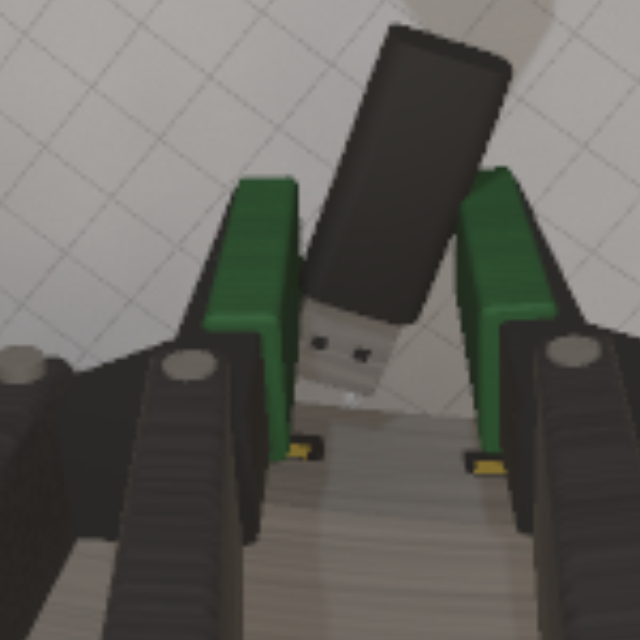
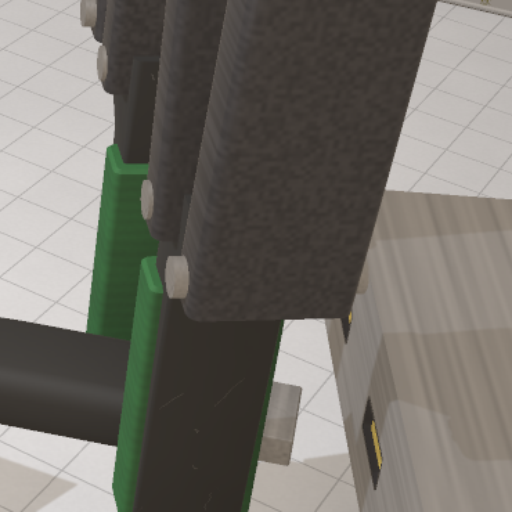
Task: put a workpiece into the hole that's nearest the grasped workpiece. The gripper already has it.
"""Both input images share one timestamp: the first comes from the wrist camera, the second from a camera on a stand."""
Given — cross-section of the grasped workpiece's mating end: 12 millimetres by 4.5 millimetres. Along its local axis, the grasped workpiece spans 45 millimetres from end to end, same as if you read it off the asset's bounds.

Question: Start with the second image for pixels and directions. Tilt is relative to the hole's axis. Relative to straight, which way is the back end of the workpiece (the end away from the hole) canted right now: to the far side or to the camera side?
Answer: Far side

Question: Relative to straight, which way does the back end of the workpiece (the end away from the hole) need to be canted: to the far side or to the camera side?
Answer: Camera side

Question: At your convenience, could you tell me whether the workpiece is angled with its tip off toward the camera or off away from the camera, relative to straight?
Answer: Toward

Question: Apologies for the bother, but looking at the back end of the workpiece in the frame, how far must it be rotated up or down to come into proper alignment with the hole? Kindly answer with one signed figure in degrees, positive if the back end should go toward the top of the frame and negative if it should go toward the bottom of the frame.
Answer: -7°

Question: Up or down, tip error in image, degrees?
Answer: Down 7°

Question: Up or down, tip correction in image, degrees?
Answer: Up 7°

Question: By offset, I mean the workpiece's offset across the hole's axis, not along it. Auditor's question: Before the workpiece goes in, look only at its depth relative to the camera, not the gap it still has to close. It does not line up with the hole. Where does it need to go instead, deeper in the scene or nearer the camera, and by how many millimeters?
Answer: Nearer the camera, 6.2 mm

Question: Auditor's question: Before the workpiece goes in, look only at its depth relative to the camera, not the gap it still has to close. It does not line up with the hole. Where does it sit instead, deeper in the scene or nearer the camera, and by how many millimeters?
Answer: Deeper in the scene, 6.2 mm

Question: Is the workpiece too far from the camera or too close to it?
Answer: Too far from the camera, by 6.2 mm.

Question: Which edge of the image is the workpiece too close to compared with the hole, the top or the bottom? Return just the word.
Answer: top

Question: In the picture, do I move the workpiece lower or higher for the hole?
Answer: Move it lower in the picture.
